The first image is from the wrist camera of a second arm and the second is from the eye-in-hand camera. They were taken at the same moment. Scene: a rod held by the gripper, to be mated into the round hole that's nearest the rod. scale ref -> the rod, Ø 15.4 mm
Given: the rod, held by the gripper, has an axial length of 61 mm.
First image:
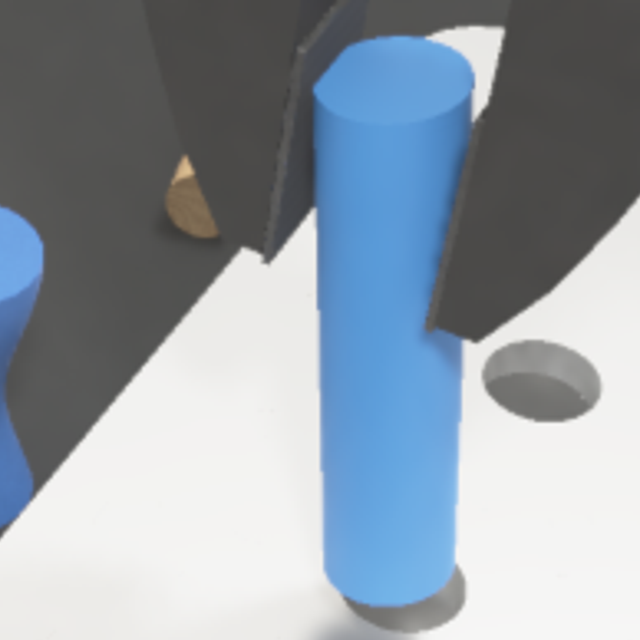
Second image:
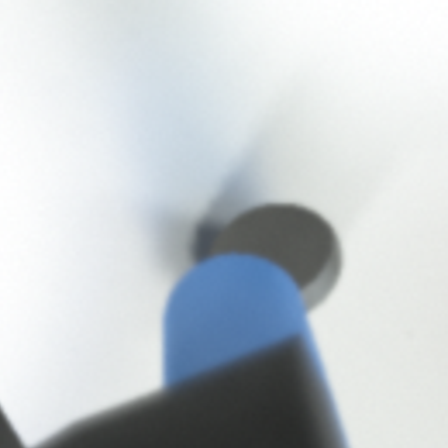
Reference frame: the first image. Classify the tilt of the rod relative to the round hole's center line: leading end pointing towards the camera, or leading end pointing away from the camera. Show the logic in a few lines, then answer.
If it were straight, the rod would be seen about 45° from end-on
It's seen about 49° from end-on
Its tail end leans 49 - 45 = 4° away from the camera, so its leading end points towards the camera
So: Towards

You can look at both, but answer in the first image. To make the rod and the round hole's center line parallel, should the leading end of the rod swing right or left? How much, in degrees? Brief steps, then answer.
Leading end at (388, 561)
50 mm back along its center line: (392, 178)
If it were straight, that would be at (465, 201)
The difference has a component of 76.3 px left
At about 10.09 px/mm, that's 76.3 / 10.09 = 7.6 mm
Its tail end leans asin(7.6 / 50) = 9° that way, so its leading end points right
So: 9° left

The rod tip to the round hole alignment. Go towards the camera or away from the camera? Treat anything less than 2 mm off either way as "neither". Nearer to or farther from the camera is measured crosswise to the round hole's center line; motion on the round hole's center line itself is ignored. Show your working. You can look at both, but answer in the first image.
The first image: leading end at (388, 561), round hole at (402, 584)
The second image: leading end at (234, 321), round hole at (275, 265)
Let g be the gap along the axis, d the offset away from the first image's camera, and s the offset to the right in the first image
s ≈ -2.2 mm
In the first image it looks 2.3 mm out along the axis: 0.7 g + 0.71 d = 2.3
In the second image it looks -6.1 mm across the axis (right is positive): 0.93 d + 0.36 s = -6.1
Solving: g = 9.1 mm, d = -5.7 mm
So: Away
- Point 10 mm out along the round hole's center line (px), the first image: (416, 525)
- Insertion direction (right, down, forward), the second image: [0.01, -0.36, 0.93]
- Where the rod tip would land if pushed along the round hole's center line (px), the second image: (225, 281)
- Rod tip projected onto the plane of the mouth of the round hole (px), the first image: (377, 614)
